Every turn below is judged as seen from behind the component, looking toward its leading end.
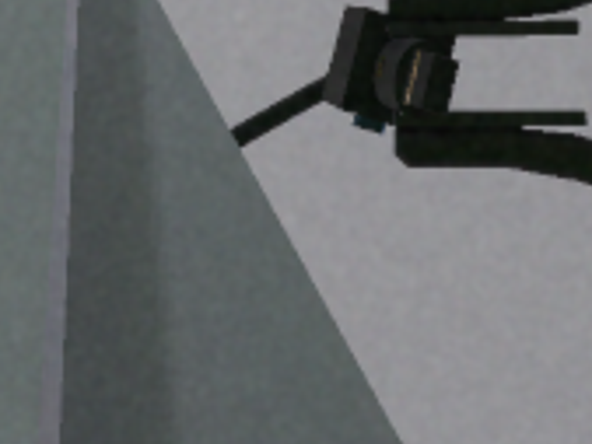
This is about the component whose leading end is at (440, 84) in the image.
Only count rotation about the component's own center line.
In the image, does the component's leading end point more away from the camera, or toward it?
Toward
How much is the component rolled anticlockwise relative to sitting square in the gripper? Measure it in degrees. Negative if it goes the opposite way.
17
